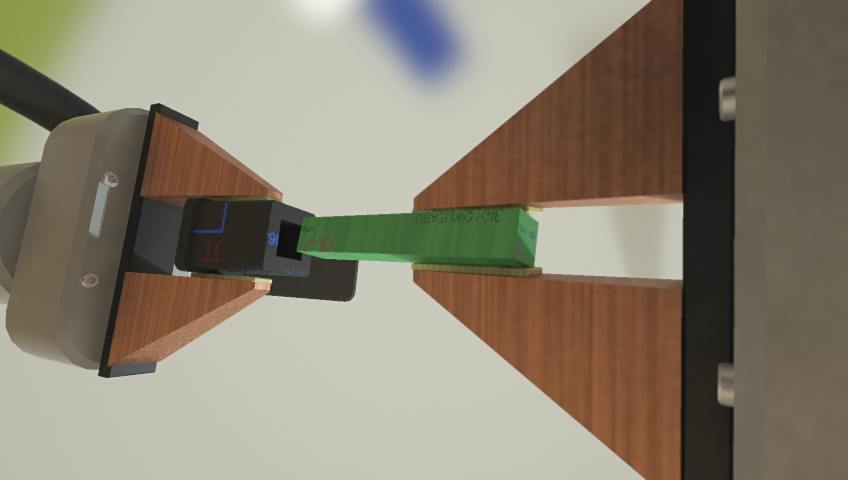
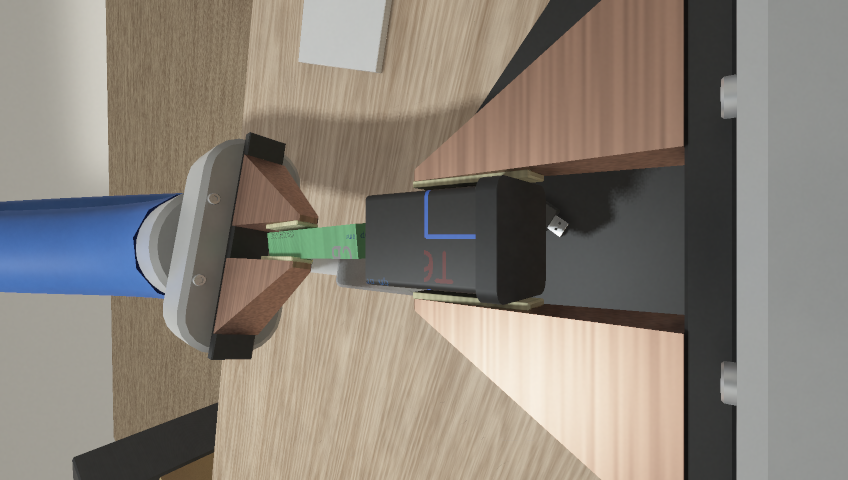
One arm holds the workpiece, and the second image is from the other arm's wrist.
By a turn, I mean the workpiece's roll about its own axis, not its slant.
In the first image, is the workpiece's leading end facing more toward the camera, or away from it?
Away
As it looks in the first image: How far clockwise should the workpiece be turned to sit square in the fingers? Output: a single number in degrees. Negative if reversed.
-14
